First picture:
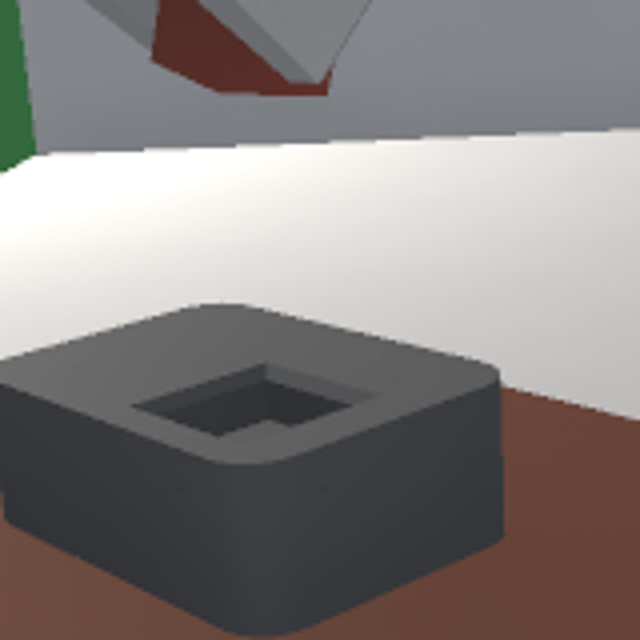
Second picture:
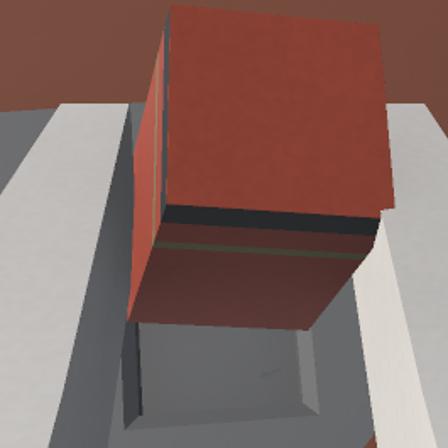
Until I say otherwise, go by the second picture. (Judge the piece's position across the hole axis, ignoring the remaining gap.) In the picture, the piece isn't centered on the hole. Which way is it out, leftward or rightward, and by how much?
Rightward, 1 mm

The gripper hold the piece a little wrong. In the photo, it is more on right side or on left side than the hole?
Right side

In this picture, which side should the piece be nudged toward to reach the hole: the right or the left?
It should be nudged toward the left.

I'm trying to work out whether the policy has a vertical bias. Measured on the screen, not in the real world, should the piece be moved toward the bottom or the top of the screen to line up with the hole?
Bottom

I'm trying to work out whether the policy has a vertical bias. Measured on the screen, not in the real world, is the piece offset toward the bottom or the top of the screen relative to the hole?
Top

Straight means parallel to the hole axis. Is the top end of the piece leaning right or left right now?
Right

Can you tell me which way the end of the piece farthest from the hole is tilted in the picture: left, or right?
Right

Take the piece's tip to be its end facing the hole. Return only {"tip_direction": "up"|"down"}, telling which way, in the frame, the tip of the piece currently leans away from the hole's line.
{"tip_direction": "down"}

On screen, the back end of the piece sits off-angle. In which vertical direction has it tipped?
Up

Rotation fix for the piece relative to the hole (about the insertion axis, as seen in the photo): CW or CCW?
CCW

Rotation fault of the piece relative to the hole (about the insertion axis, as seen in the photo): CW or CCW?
CW
